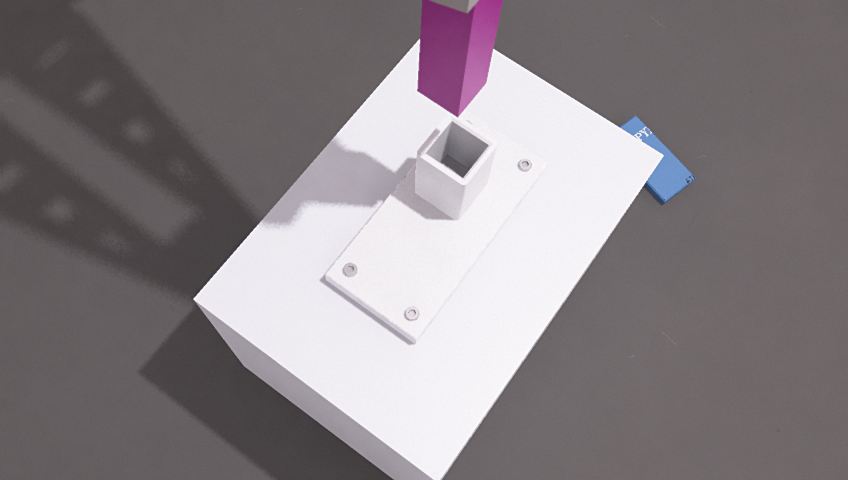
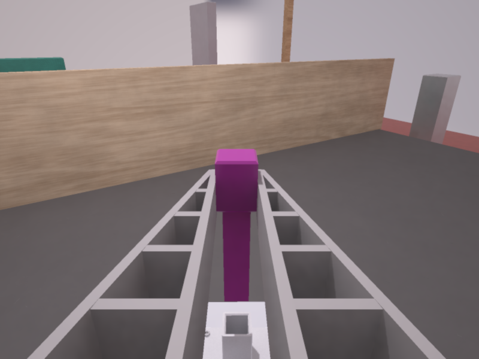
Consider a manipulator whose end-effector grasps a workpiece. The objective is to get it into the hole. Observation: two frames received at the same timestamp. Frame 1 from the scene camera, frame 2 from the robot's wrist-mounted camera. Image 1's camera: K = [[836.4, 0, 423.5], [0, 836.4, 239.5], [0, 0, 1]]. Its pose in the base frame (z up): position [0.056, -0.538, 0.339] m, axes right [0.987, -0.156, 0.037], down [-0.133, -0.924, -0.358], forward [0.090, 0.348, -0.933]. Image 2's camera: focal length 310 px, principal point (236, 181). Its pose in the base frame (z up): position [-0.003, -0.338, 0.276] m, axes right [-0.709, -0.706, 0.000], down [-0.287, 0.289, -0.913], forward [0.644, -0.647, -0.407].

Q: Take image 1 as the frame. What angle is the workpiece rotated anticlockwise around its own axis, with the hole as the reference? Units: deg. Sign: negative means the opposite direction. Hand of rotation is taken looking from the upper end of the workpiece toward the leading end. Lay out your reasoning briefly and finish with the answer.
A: Across its leading end, its midline runs from (431, 74) to (472, 100)
Matched to the hole, that would run from (431, 74) to (472, 100)
So it's rolled about 0°
Answer: 0
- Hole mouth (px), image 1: (457, 147)
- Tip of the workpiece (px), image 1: (451, 87)
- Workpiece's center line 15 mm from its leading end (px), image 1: (456, 53)
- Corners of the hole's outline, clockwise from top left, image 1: (451, 119), (489, 143), (463, 177), (425, 152)
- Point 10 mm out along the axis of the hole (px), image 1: (460, 131)
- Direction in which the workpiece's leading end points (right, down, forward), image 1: [-0.04, 0.36, 0.93]
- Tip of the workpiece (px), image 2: (236, 292)
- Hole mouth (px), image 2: (237, 323)
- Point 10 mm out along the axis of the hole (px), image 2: (237, 310)
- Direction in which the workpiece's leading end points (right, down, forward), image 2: [0.00, 0.91, 0.41]
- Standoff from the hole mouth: 28.0 mm
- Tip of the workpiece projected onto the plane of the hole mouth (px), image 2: (236, 329)
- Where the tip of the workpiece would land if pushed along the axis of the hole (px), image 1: (445, 138)
